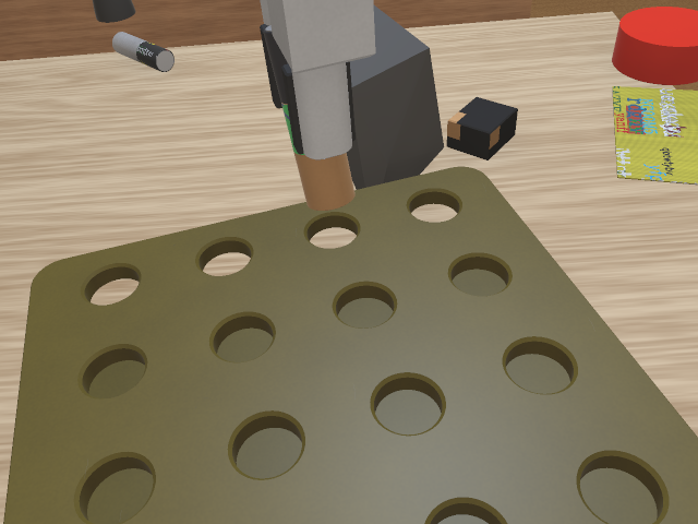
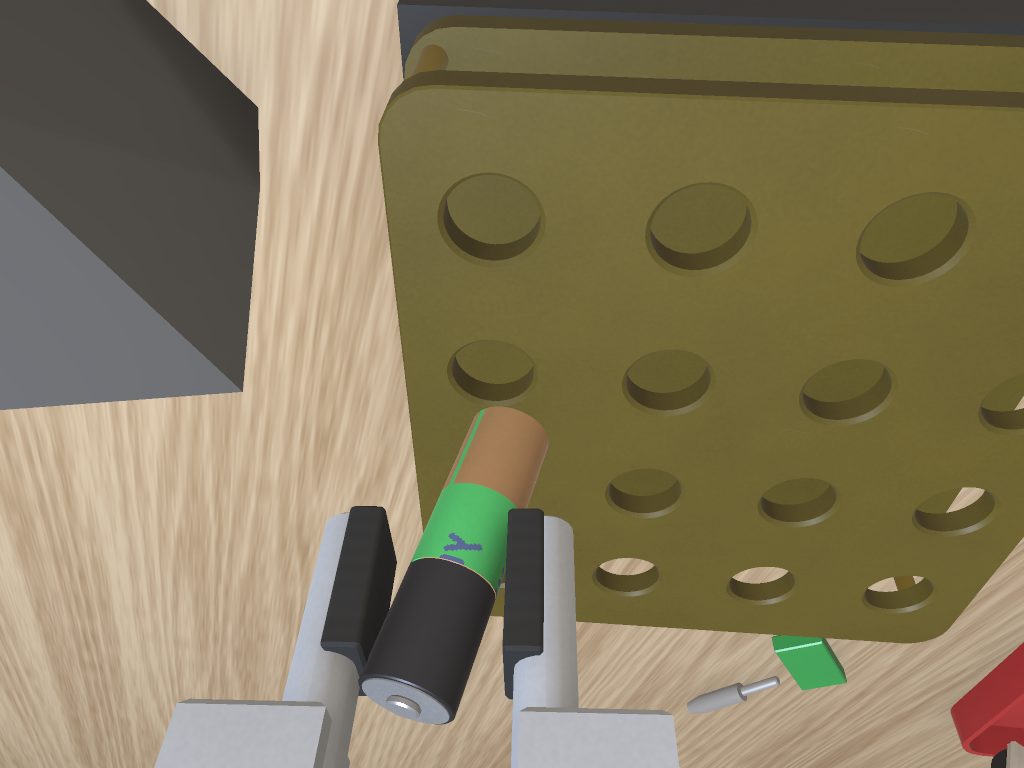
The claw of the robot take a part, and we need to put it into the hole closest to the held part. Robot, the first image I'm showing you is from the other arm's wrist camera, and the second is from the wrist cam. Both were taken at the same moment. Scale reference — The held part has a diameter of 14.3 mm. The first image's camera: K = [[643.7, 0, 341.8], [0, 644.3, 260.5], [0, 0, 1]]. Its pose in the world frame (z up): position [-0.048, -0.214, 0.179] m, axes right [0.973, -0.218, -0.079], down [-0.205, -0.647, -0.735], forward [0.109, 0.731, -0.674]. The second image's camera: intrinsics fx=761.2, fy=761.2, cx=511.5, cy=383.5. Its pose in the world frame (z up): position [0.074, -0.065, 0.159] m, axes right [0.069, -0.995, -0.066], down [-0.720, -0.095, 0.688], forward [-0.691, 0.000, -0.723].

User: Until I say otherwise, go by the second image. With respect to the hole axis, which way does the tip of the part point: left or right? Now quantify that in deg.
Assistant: 13° right
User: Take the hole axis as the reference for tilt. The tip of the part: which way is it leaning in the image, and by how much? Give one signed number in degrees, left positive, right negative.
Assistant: -13°
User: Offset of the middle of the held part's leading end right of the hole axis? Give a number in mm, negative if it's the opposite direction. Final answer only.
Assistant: 5
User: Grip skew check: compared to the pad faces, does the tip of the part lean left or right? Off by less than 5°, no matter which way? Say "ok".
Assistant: Right
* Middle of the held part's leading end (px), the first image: [331, 200]
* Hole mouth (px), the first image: [332, 229]
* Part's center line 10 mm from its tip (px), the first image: [323, 168]
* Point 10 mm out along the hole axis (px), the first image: [329, 204]
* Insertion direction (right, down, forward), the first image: [0.08, 0.73, 0.67]
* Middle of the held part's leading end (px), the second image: [511, 432]
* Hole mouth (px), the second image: [492, 374]
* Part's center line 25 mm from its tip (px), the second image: [465, 549]
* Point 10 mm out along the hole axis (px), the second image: [487, 411]
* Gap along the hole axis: 15 mm
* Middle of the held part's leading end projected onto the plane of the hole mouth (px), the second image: [516, 376]
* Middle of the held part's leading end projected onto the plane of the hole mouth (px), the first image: [335, 238]
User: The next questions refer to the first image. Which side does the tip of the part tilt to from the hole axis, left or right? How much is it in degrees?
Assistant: 6° right
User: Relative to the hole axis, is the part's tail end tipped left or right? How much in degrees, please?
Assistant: 6° left
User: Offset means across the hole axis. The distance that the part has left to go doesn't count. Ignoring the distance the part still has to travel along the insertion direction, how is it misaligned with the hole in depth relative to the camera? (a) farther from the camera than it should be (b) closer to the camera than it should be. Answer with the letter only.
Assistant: b
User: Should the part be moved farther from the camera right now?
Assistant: Yes
